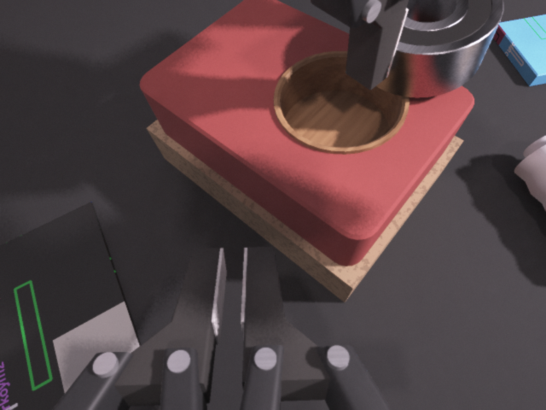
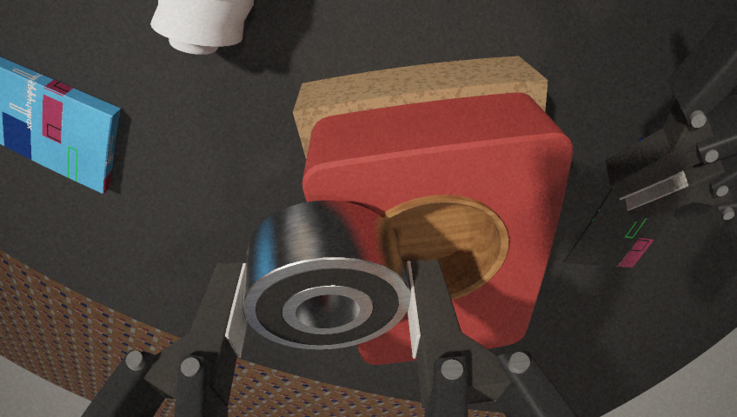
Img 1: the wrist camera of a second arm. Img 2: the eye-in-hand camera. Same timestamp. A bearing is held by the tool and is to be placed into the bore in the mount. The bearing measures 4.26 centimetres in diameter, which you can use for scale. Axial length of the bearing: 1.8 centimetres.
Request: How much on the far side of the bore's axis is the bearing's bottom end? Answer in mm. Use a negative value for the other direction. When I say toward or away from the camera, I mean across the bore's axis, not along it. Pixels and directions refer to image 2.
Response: -8.8
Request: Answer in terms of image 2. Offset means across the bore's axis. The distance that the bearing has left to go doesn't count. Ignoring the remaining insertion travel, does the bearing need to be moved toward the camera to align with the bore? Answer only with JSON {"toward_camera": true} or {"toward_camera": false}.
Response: {"toward_camera": false}
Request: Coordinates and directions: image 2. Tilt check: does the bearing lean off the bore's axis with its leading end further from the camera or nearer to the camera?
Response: Nearer
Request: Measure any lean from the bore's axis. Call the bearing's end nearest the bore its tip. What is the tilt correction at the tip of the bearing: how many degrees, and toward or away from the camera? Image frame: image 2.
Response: 3° away from the camera
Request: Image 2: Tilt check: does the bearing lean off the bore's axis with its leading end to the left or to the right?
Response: Left
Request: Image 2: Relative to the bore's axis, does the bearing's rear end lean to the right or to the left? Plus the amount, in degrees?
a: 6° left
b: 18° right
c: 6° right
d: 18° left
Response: c
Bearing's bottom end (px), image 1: (417, 52)
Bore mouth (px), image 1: (340, 96)
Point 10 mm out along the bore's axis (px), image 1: (343, 74)
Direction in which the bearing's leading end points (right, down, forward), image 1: [0.18, 0.43, 0.88]
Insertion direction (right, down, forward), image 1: [0.07, 0.47, 0.88]
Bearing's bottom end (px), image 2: (322, 257)
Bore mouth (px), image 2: (433, 259)
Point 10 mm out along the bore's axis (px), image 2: (439, 285)
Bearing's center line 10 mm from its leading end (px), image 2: (325, 285)
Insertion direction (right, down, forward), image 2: [-0.04, -0.64, 0.77]
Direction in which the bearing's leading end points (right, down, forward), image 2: [-0.14, -0.67, 0.73]
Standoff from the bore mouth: 3.4 mm
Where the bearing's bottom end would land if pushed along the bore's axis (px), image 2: (323, 248)
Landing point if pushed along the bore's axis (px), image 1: (414, 59)
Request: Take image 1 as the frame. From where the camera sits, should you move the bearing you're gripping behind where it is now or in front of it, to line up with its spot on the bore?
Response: In front
